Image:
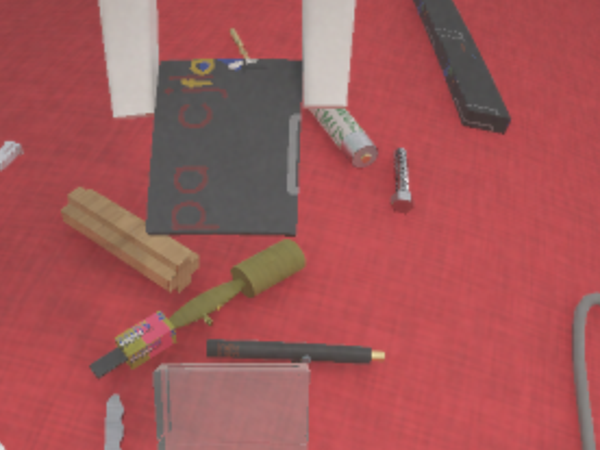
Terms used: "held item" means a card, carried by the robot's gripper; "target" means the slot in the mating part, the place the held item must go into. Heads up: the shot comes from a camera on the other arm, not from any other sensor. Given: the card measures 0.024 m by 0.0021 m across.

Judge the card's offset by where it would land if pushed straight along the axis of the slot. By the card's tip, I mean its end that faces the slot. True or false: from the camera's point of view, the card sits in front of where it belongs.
True
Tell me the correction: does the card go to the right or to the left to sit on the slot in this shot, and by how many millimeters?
To the right, 1.6 millimeters
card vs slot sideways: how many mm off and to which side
1.6 mm, left
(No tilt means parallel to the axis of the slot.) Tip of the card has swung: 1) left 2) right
1
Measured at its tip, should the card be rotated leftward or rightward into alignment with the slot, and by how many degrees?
Rightward, 3°
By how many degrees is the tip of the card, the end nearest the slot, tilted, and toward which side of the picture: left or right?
3° to the left
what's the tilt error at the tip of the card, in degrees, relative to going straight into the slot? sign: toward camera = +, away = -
+12°
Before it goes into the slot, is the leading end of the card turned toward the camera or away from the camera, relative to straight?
toward
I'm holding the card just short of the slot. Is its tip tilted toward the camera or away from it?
Toward the camera.
